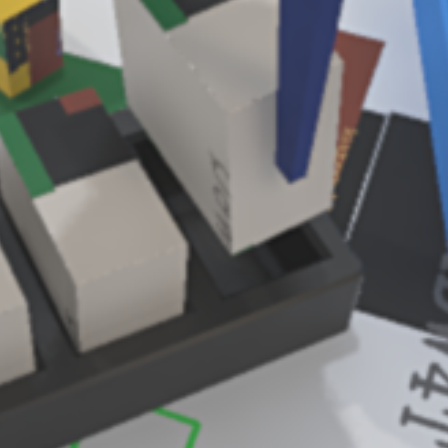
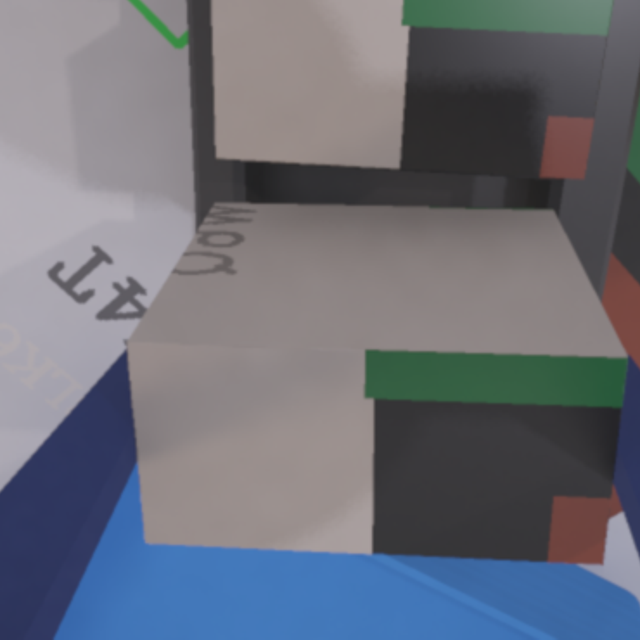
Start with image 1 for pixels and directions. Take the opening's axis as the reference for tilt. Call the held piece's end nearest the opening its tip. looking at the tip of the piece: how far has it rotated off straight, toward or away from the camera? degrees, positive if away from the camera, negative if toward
+3°
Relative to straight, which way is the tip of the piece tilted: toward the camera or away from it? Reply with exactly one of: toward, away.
away
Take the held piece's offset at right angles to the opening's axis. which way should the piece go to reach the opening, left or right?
right
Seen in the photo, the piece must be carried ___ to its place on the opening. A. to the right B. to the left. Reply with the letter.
A
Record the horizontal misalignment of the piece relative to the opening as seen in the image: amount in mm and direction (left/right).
0.7 mm left
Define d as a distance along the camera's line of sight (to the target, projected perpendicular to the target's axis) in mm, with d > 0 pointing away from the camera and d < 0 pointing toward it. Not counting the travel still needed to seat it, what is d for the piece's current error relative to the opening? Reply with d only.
-2.3
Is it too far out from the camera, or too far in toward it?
Too far in toward the camera, 2.3 mm.
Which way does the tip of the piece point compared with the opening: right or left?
Right
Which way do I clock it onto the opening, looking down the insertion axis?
Clockwise
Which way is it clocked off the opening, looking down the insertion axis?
Counterclockwise
